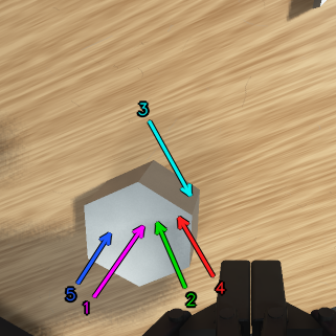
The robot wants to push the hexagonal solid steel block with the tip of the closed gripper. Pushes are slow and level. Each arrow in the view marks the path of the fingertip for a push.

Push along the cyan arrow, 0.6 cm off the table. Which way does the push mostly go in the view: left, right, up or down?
down

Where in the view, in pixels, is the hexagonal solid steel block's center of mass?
(146, 222)

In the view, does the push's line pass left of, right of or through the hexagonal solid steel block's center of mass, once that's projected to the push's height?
Right of it

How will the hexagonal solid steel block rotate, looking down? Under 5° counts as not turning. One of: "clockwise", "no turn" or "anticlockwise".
clockwise
